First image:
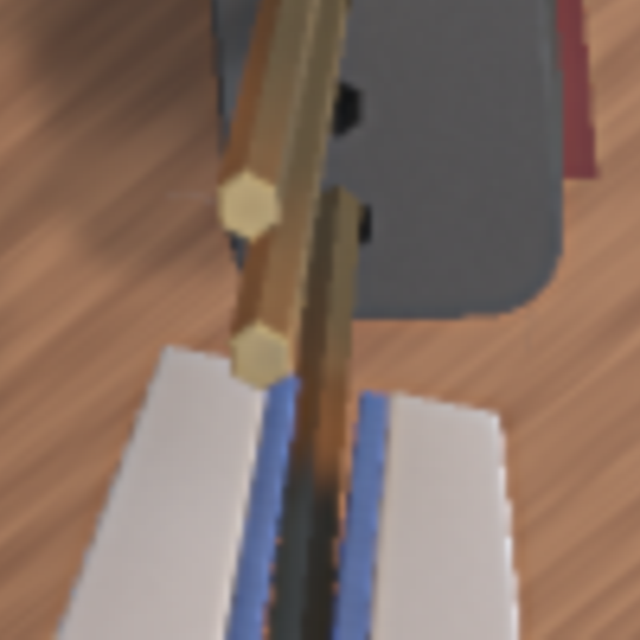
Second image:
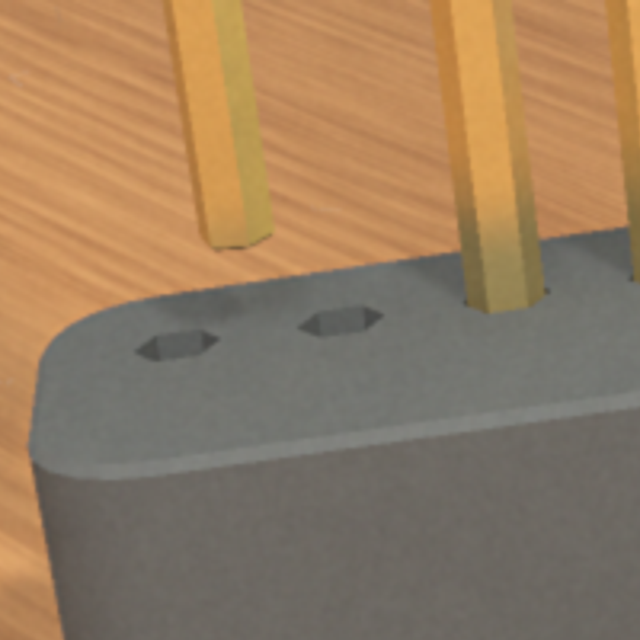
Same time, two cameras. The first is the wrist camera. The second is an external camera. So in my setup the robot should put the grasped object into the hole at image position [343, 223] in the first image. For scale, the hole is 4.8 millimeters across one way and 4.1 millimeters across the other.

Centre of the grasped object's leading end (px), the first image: (336, 209)
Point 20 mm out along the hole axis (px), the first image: (320, 393)
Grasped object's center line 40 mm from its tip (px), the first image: (301, 605)
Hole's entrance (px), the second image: (177, 345)
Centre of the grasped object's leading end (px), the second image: (238, 238)
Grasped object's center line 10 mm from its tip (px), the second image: (209, 54)
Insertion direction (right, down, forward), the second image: [0.17, 0.87, 0.46]
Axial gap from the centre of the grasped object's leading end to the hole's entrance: 5.4 mm
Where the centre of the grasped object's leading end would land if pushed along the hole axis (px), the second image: (253, 335)
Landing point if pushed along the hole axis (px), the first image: (342, 169)

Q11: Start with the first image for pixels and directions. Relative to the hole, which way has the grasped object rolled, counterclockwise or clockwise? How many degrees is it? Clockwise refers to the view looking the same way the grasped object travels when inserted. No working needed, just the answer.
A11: Clockwise, 12 degrees

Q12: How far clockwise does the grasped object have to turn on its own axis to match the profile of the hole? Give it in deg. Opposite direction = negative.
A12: -12

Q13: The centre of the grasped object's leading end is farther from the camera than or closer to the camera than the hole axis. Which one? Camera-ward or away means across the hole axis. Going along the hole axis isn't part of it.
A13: Closer

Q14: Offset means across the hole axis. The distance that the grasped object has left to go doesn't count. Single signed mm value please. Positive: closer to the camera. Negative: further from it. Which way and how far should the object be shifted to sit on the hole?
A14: -4.0

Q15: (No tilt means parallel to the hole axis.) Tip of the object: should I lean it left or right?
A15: Right.
